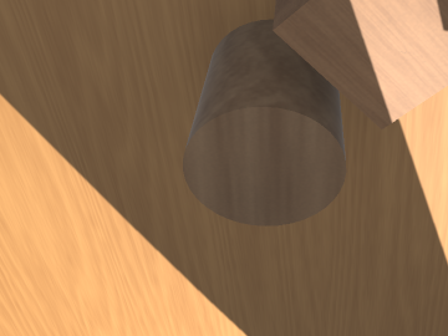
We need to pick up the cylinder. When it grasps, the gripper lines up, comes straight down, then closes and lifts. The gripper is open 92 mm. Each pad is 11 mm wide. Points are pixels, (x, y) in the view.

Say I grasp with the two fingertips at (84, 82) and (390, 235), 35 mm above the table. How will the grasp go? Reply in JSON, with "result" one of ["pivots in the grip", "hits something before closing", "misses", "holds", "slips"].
{"result": "holds"}
